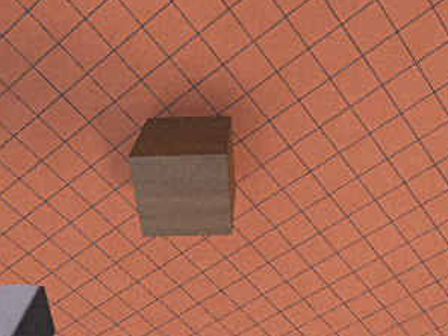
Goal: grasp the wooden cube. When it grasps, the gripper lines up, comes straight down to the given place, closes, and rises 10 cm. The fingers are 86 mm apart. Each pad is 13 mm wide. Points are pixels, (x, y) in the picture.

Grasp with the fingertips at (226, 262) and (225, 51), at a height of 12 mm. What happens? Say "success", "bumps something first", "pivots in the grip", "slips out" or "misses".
success
